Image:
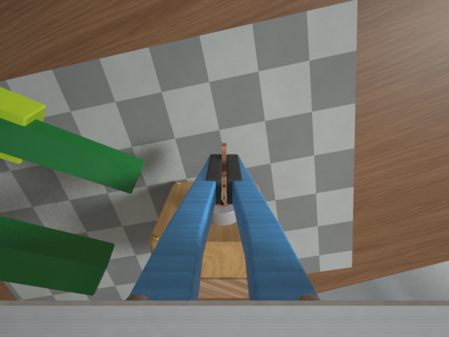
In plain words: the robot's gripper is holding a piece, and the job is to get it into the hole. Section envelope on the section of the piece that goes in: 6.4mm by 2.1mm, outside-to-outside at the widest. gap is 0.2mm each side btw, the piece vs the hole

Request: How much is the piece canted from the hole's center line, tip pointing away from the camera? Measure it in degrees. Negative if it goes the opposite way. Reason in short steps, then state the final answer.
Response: If it were straight, the piece would be seen about 59° from end-on
It's seen about 72° from end-on
Its tail end leans 72 - 59 = 13° away from the camera, so its tip points toward the camera
So: -13

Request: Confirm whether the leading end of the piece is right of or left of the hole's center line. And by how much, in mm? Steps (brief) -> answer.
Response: Tip at (224, 202), hole at (222, 202)
Gap along the axis ≈ 2.8 mm
Pushed straight in, it lands at (224, 205)
Its miss has a component of 1.8 px right
Scale that way ≈ 1.33 px/mm
Offset = 1.8 / 1.33 = 1.4 mm
So: right, 1.4 mm
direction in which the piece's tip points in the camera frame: [0.00, 0.98, 0.17]
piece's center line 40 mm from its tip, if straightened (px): (224, 151)
